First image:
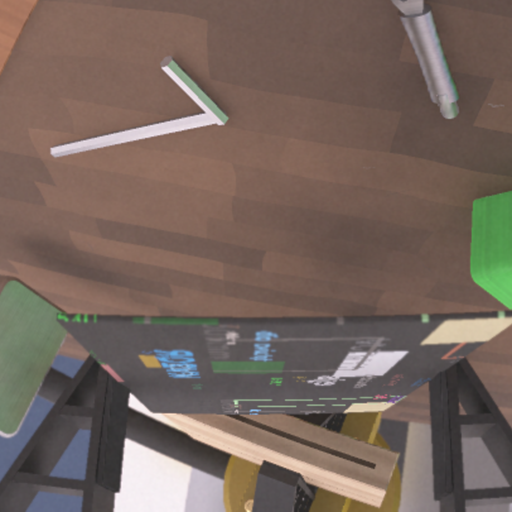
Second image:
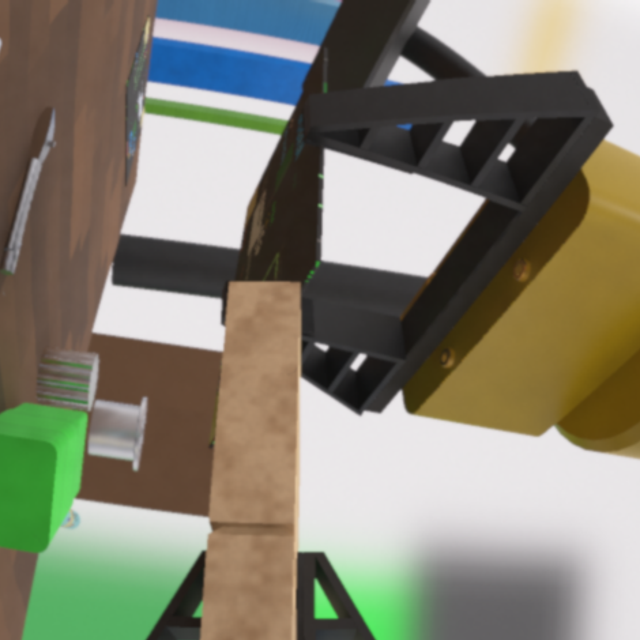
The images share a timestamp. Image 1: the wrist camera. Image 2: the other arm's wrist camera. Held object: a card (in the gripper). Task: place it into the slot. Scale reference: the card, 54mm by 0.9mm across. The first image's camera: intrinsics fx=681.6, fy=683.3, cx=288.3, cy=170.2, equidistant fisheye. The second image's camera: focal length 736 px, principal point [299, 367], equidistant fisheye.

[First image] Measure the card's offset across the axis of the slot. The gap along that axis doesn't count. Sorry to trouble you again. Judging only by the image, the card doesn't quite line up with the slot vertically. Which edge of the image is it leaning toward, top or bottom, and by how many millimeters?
Top, 2.8 mm

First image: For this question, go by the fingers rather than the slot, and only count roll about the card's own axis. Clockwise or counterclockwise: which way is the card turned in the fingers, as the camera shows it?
counterclockwise

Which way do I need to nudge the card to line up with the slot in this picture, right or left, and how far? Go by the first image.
Left, 0.9 mm

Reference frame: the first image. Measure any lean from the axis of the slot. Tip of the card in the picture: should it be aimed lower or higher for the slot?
lower

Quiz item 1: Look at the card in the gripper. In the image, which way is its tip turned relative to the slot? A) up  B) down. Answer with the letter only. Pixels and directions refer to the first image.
A

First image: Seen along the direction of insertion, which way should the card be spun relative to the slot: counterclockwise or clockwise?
It should be spun clockwise.

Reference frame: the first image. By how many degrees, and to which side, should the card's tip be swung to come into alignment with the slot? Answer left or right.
9 degrees, right

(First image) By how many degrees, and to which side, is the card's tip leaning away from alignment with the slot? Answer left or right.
9 degrees, left

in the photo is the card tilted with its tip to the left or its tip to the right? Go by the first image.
left
